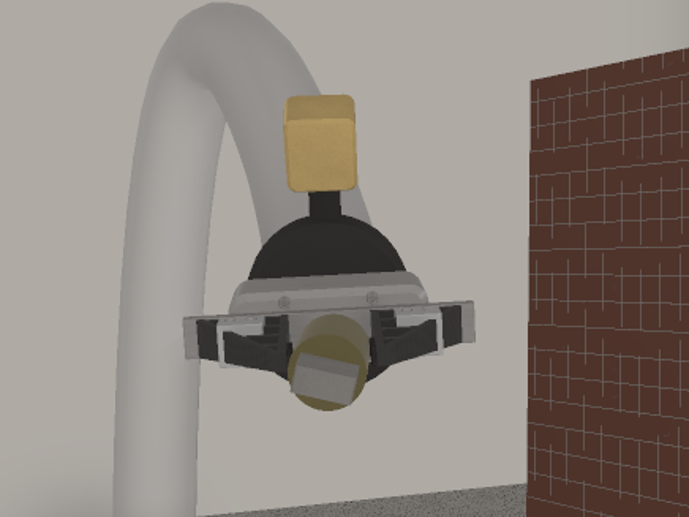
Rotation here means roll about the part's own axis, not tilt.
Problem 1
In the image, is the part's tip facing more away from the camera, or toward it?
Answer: Toward
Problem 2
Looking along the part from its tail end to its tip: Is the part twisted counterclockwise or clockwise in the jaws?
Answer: Counterclockwise
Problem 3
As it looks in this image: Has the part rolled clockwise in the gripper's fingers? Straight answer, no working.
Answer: Yes
